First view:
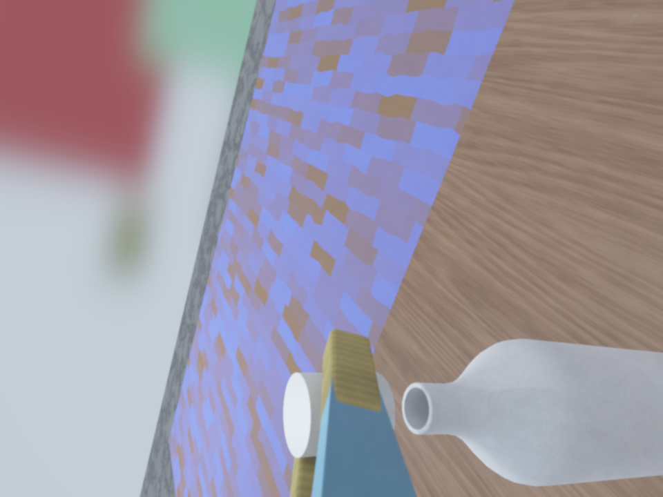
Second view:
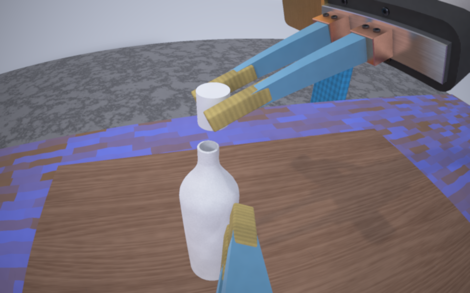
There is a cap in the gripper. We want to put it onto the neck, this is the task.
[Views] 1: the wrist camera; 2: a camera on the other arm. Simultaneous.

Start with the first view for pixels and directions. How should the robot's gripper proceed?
Tilt the cap's tail end 2° up in the image and 5° towards the camera, pivoting on its leading end. Shift the cap 3.8 mm away from the camera. Then slide it straight on.
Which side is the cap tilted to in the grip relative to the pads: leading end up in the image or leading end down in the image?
Up
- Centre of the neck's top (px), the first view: (416,408)
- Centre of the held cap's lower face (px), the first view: (377,410)
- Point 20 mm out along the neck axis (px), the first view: (343,407)
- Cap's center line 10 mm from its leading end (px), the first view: (335,412)
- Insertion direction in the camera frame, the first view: [0.88, 0.15, 0.45]
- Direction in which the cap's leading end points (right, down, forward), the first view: [0.92, 0.09, 0.39]
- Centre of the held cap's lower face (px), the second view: (213,122)
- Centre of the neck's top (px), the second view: (208,146)
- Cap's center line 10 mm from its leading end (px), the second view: (213,105)
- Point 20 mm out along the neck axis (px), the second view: (207,113)
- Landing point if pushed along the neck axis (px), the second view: (213,143)
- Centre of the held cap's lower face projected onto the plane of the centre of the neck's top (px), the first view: (426,411)
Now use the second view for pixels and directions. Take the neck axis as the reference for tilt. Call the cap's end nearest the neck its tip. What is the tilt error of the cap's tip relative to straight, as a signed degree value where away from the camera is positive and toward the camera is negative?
+5°
